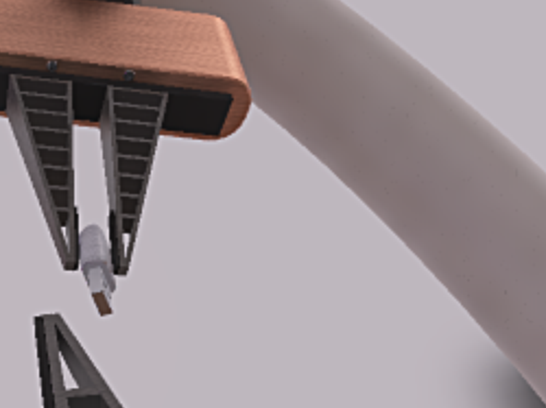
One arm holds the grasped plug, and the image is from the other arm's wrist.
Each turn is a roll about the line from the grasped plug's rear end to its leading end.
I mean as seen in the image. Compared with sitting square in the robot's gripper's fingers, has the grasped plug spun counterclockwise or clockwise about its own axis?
Counterclockwise
